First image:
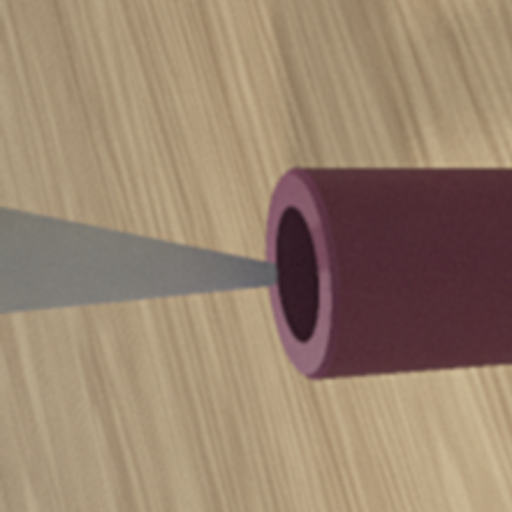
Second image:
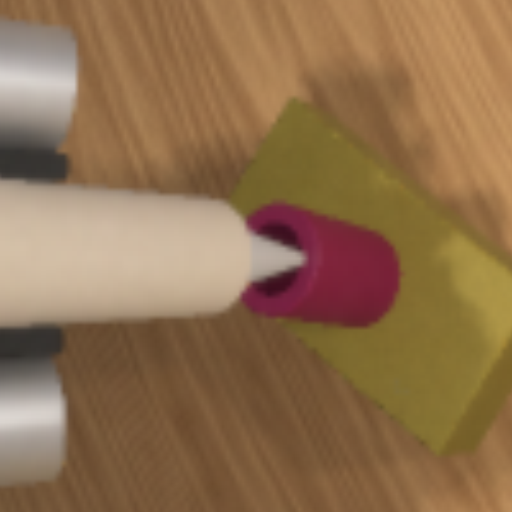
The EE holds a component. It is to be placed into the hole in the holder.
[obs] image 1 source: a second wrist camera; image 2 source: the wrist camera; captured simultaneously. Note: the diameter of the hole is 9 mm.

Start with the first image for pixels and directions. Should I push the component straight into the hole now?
No. Swing the component's back end 6° toward the bottom of the picture, pivoting on its tip. Shift the component 4 mm nearer to the camera. Then slide it straight in.
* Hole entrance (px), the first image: (296, 274)
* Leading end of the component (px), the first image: (273, 274)
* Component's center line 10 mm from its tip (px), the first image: (97, 265)
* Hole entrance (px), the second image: (272, 259)
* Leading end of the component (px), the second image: (299, 259)
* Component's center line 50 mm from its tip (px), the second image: (29, 253)
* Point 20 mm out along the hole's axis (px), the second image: (182, 238)
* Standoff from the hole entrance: 0 mm
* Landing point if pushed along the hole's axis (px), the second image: (300, 259)
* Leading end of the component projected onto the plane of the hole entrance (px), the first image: (276, 274)
